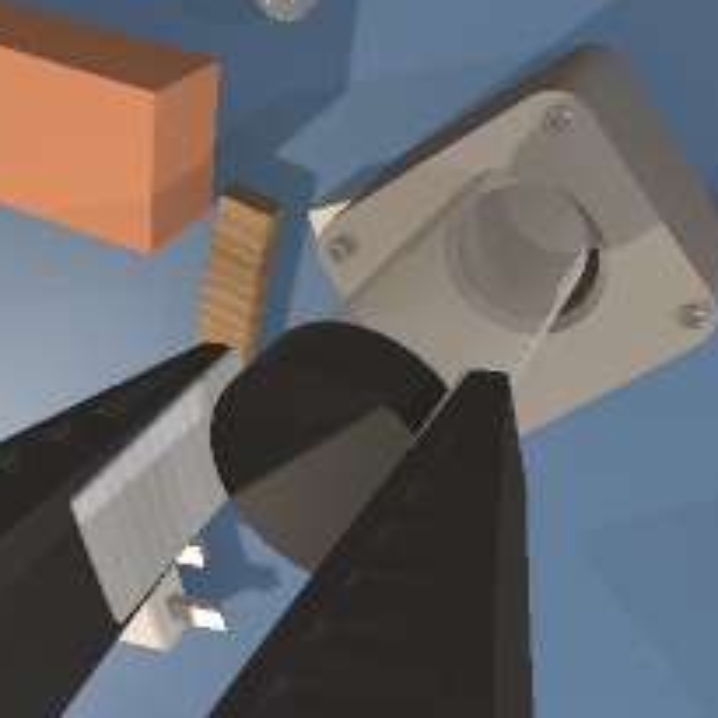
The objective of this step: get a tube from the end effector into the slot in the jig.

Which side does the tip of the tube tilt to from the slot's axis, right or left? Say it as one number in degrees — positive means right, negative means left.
4
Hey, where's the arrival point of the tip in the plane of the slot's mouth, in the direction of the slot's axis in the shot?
[526, 223]
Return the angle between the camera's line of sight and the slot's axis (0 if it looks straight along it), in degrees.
27 deg
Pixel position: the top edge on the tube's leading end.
[510, 173]
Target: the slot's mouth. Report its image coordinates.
[524, 258]
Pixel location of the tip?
[517, 236]
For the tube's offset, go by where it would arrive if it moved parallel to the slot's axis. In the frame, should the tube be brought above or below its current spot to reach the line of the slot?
Below
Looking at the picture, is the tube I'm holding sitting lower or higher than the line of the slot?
higher
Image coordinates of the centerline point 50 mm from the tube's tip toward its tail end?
[405, 377]
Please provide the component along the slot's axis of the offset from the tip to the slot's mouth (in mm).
6 mm
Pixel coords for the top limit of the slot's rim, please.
[516, 188]
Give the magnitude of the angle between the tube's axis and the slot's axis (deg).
4 deg
